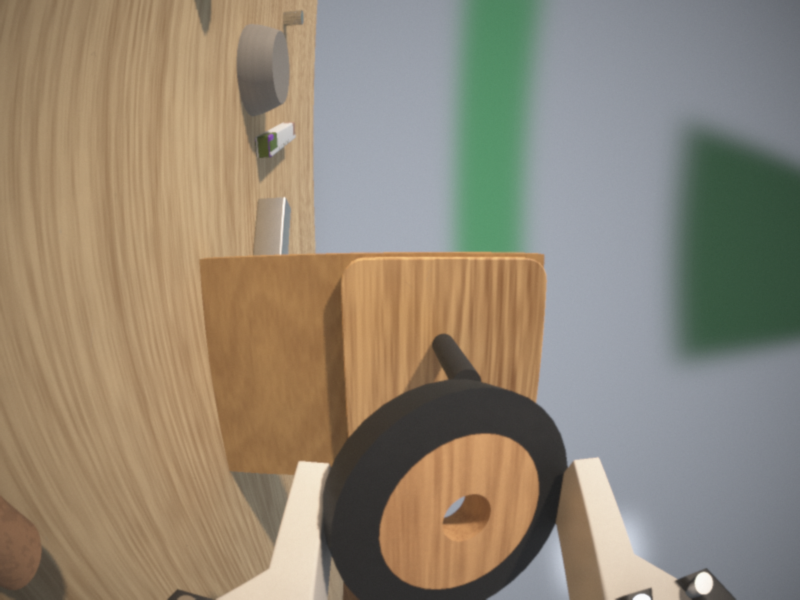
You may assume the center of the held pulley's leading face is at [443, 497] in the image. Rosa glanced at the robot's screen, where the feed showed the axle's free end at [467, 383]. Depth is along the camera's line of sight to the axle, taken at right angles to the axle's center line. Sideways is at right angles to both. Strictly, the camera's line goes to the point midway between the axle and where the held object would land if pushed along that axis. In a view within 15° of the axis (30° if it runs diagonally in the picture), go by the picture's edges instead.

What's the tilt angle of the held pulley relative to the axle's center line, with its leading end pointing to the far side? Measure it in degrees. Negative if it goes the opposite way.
3
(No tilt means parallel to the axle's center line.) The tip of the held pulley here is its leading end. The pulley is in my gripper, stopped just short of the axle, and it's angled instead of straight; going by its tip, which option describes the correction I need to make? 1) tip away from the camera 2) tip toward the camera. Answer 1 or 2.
2
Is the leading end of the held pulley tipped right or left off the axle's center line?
left
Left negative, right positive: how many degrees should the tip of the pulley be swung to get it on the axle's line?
20°
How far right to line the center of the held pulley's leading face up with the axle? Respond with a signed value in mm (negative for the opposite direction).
16.9
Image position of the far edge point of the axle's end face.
[471, 395]
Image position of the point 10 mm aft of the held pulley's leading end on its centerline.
[467, 518]
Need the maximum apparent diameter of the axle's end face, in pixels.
30 px
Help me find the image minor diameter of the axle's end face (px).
27 px
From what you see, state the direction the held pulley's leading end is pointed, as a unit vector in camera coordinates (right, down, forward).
[-0.36, 0.01, 0.93]
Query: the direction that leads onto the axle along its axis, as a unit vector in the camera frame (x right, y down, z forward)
[-0.07, -0.18, 0.98]
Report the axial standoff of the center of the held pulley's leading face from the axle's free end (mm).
48.0 mm
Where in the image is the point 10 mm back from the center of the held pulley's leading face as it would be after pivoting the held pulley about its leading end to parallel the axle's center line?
[452, 528]
